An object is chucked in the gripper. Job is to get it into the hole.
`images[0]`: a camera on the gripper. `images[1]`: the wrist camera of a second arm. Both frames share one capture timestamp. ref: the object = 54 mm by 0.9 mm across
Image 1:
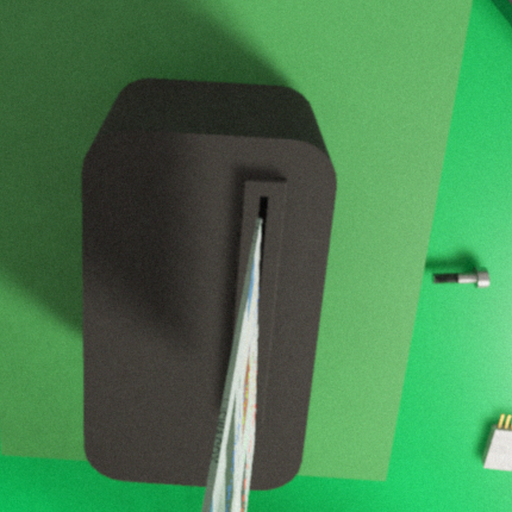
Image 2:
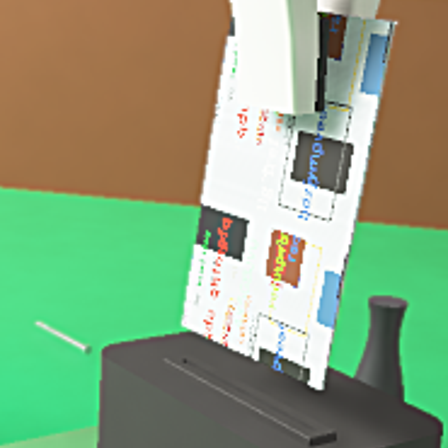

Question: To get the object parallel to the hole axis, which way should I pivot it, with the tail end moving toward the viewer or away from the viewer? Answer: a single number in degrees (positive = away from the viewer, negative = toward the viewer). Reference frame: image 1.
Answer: 1
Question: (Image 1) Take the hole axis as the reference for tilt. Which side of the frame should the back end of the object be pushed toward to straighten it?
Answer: Right
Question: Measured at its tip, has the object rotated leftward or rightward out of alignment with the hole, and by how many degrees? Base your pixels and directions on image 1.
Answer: Rightward, 6°
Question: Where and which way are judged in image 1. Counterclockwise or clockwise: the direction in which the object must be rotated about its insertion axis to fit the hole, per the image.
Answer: clockwise
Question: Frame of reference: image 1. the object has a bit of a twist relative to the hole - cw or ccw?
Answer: ccw
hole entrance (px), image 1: (254, 310)
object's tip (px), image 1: (255, 336)
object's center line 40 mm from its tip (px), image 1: (234, 482)
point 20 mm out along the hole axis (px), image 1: (257, 366)
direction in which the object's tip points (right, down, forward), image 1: [0.15, -0.34, 0.93]
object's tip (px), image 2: (248, 355)
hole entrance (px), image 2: (244, 392)
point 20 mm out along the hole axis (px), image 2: (250, 318)
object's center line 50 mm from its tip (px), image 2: (282, 161)
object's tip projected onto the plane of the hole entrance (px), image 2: (245, 392)
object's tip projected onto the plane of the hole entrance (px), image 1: (253, 309)
